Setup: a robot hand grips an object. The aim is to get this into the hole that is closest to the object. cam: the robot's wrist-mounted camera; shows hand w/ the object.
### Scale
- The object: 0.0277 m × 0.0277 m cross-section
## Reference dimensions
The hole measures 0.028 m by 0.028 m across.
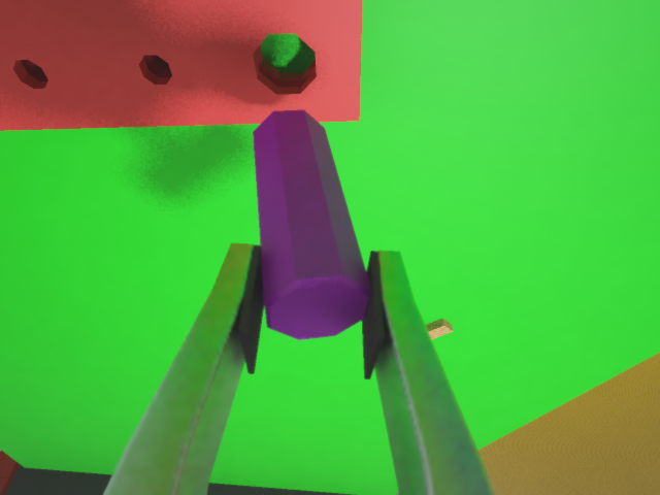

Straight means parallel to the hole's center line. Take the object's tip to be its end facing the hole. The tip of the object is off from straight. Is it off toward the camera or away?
away
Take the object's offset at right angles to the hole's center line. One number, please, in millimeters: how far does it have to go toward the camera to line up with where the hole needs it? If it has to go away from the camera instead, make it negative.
+7.2 mm
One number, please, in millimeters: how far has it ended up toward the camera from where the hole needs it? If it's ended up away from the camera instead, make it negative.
-7.2 mm
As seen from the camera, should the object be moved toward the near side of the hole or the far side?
near
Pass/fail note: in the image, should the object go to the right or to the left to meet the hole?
To the left
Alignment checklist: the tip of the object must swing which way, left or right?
right
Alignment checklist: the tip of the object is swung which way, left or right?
left
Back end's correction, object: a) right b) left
b
